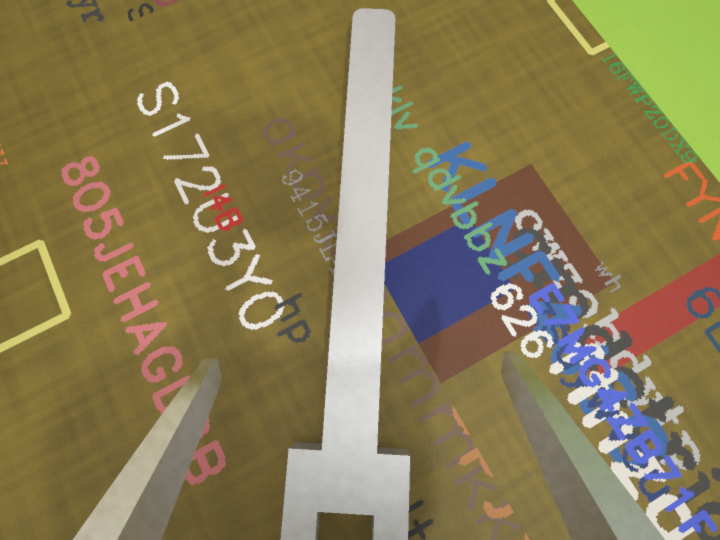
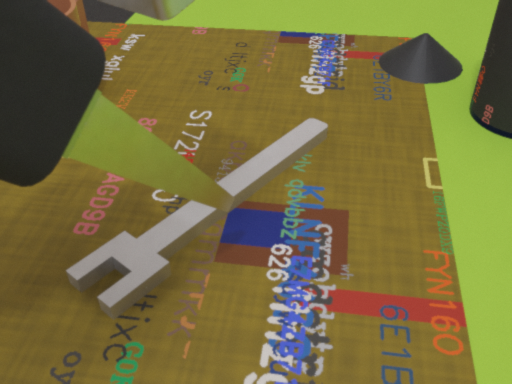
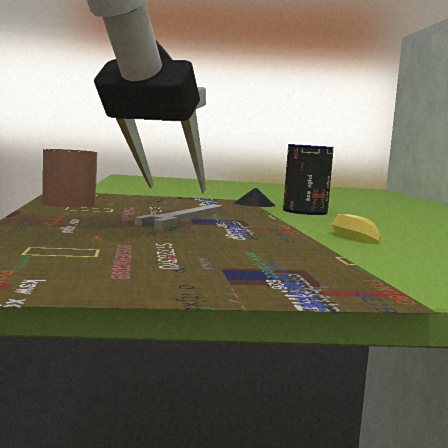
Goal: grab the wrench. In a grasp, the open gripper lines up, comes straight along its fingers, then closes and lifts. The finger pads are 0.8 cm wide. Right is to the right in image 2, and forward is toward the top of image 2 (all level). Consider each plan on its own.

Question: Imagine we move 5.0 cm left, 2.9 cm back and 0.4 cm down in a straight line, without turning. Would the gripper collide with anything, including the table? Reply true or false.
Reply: false

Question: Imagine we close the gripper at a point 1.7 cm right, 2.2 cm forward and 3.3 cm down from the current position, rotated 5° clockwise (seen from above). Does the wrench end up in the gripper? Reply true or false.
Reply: true

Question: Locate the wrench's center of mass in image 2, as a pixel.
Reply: [214, 203]

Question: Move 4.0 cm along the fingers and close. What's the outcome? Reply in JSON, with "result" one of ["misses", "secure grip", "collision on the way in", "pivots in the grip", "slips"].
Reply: {"result": "slips"}

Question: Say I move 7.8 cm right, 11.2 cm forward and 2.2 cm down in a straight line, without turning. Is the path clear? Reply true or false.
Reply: true

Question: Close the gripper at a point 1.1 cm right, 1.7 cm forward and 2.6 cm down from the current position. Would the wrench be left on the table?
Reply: Yes
